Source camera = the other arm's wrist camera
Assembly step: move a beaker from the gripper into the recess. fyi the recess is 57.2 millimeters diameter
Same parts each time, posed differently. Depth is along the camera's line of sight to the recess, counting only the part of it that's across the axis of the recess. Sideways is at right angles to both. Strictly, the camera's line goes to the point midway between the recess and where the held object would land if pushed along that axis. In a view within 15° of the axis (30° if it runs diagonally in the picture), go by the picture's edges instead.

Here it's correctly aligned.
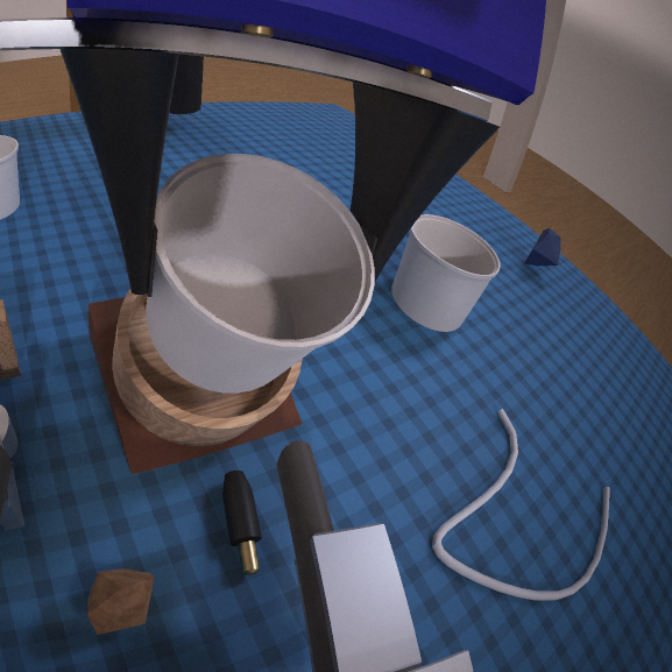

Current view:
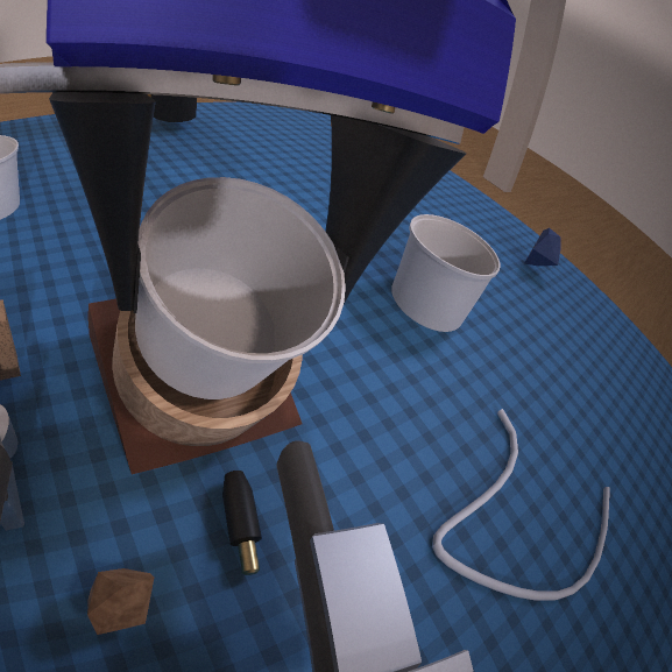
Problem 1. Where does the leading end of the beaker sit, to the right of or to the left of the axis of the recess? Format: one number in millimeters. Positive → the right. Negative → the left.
-2.6
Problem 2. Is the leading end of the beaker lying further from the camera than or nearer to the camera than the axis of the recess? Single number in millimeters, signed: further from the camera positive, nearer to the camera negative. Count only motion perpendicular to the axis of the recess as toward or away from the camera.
0.3
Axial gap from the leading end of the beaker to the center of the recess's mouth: 0.2 mm

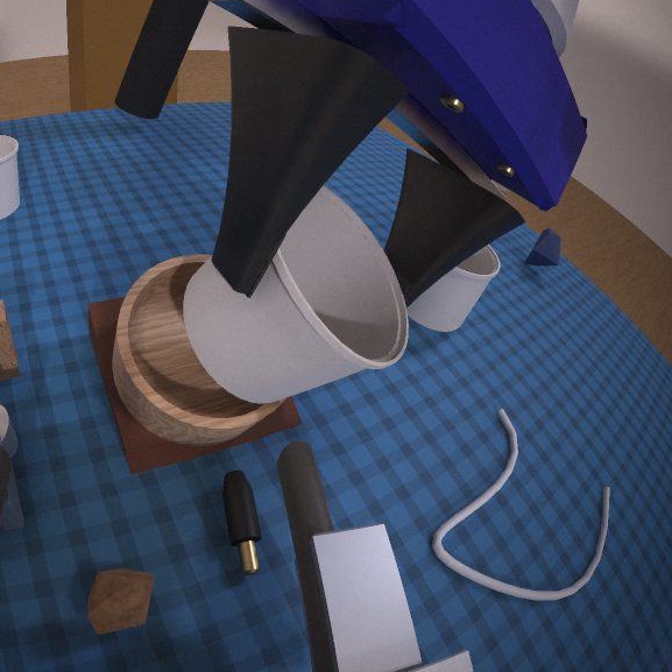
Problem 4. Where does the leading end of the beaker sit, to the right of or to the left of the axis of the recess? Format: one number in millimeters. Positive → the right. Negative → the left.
8.1
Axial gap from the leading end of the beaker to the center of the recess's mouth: 9.0 mm
